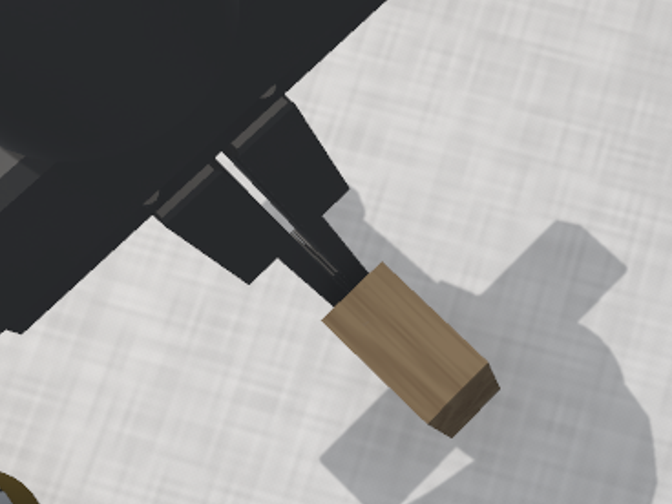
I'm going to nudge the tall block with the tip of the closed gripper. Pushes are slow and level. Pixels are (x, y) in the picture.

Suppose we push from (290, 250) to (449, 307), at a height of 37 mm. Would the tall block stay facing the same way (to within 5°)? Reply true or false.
false
